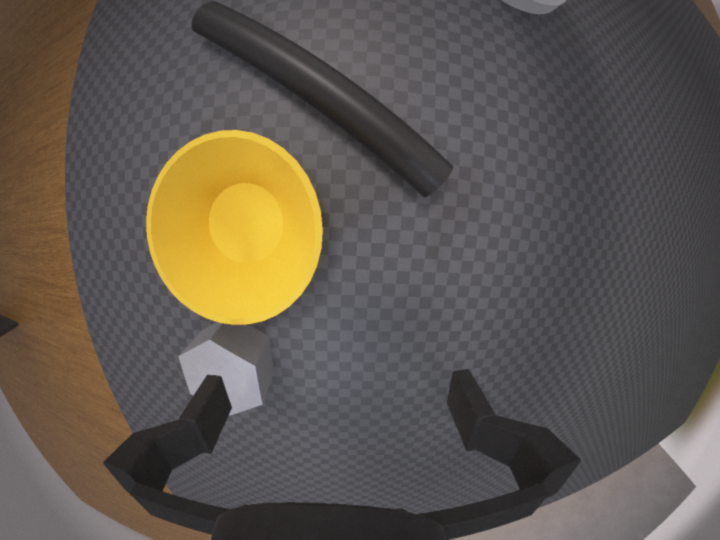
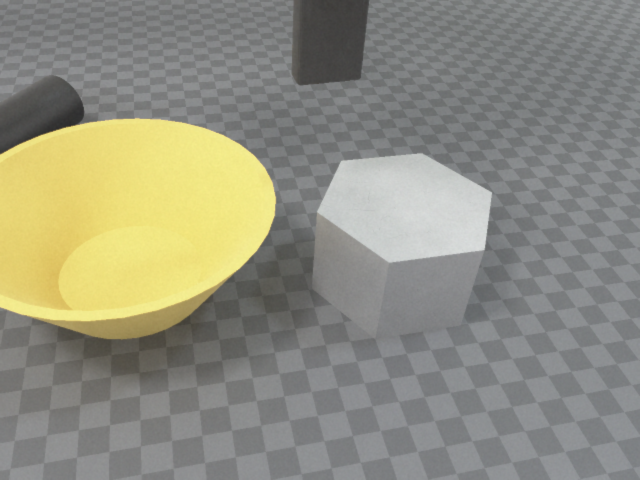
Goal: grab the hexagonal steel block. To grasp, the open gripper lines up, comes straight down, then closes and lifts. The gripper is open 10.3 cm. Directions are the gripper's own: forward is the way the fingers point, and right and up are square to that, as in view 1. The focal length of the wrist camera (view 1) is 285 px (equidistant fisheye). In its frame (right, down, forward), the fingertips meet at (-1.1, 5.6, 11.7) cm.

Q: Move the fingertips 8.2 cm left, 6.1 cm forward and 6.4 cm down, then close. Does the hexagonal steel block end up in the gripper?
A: No

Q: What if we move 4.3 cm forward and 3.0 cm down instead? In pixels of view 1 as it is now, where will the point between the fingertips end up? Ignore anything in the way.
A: (341, 385)

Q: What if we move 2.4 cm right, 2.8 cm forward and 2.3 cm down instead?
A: (382, 391)
